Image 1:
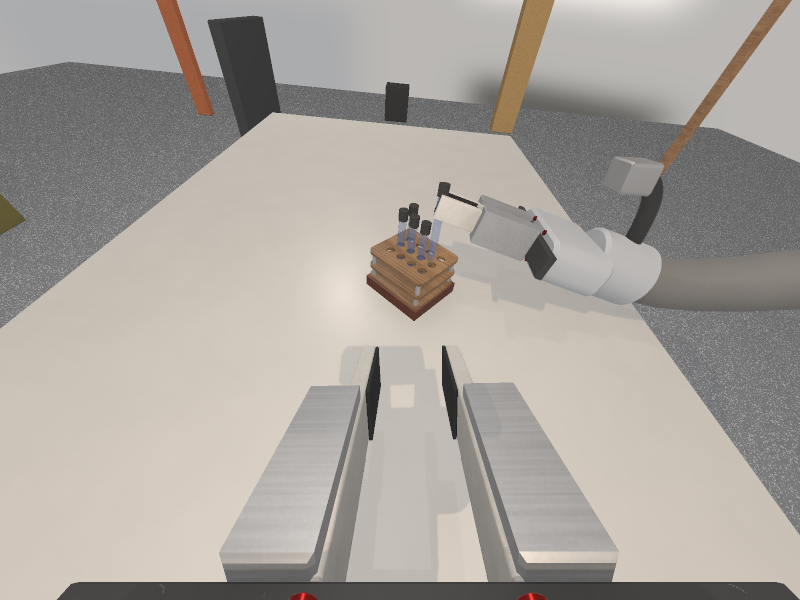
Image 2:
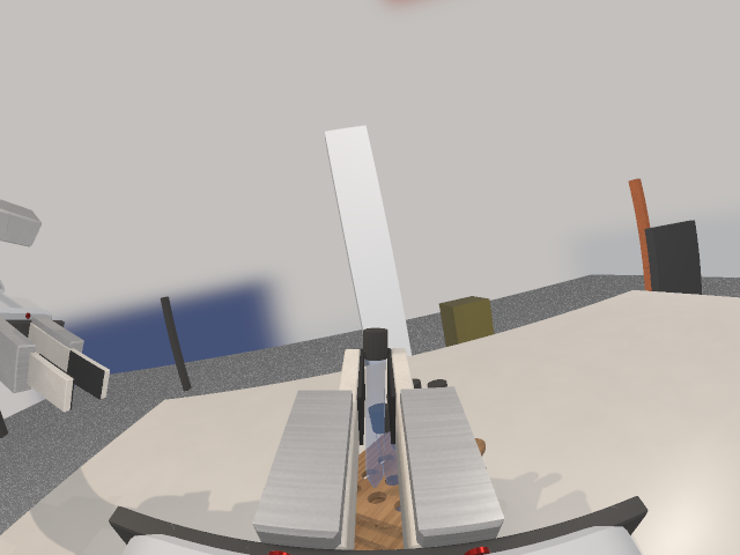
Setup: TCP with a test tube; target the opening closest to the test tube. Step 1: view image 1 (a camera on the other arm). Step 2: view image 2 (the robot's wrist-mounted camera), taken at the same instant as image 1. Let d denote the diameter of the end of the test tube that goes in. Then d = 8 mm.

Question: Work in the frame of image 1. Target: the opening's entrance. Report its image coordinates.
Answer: (431, 264)

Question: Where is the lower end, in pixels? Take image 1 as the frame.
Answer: (430, 260)

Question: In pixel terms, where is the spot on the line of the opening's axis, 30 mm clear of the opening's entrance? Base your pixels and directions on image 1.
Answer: (436, 241)

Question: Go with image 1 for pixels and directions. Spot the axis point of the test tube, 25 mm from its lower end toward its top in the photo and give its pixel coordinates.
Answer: (434, 238)

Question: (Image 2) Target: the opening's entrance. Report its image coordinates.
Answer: (377, 497)

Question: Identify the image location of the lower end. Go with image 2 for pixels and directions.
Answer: (374, 486)

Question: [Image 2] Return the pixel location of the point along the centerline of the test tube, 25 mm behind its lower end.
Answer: (375, 443)

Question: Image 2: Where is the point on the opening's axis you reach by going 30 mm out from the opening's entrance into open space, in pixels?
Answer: (364, 447)

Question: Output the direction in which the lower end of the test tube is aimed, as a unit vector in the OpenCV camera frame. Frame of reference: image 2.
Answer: [0.00, 1.00, 0.07]

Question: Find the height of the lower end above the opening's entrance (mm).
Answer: 5 mm

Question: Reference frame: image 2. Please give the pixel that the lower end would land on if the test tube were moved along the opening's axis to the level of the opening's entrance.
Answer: (376, 494)

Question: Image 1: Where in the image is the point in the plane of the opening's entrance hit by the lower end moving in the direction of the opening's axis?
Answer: (429, 264)

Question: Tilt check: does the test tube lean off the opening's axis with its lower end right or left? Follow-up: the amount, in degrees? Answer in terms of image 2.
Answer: Left, 11°

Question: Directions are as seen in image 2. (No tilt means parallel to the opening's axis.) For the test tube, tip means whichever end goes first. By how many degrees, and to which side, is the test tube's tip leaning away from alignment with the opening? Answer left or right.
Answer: 11 degrees, left

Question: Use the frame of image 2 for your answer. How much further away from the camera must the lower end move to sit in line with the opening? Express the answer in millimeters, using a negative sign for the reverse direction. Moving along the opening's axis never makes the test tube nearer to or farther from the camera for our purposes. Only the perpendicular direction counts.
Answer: -2

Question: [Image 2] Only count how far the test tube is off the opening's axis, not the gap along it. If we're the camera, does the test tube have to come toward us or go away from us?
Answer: toward us

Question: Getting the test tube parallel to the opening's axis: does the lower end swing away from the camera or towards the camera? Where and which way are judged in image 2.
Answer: Towards

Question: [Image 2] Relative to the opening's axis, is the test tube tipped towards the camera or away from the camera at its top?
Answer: Towards

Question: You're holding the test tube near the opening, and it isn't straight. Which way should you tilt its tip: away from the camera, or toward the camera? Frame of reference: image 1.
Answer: away

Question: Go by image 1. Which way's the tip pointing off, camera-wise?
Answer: Toward the camera.
